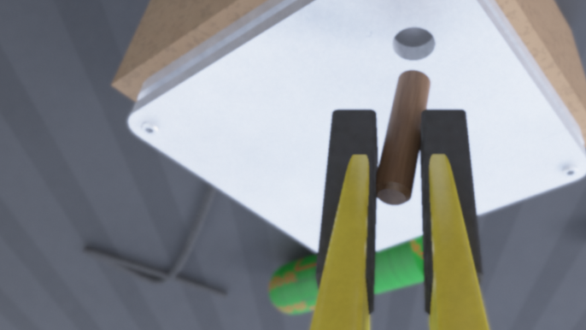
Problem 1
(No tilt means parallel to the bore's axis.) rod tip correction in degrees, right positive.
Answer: -9
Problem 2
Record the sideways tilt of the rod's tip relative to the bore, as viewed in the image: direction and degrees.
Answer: Right, 9°
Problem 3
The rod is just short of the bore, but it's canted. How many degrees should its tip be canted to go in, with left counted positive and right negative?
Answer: +9°
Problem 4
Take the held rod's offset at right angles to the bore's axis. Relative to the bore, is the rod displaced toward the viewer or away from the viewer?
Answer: Away from the viewer
